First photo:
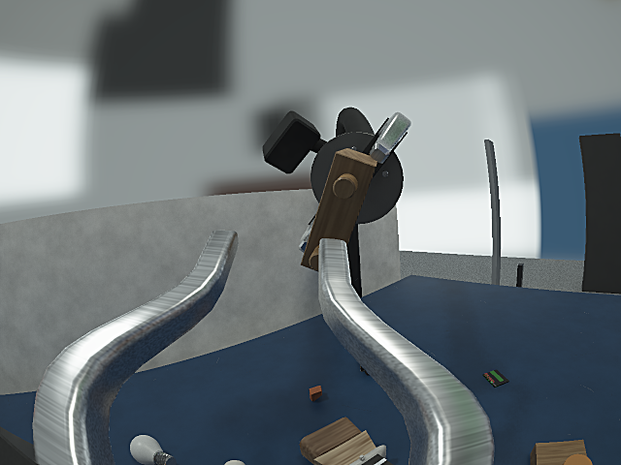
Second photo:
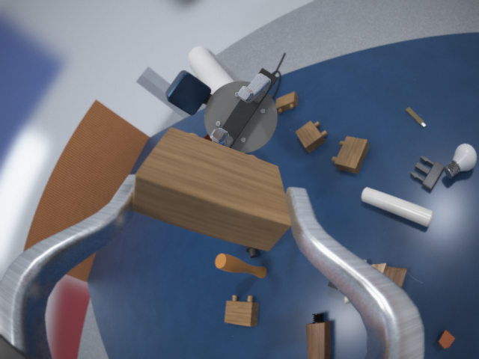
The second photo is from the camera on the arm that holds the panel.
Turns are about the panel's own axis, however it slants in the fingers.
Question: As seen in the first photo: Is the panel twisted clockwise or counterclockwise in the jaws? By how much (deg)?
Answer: Counterclockwise, 18 degrees
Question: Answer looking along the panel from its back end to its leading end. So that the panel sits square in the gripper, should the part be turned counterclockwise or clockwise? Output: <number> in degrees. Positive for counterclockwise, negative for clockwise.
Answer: +18
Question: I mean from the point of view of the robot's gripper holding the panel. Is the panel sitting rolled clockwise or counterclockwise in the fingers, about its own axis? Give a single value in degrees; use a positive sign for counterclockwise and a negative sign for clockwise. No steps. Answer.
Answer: -18
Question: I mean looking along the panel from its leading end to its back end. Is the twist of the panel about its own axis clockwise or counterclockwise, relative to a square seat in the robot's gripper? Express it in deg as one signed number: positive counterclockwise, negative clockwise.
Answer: +18
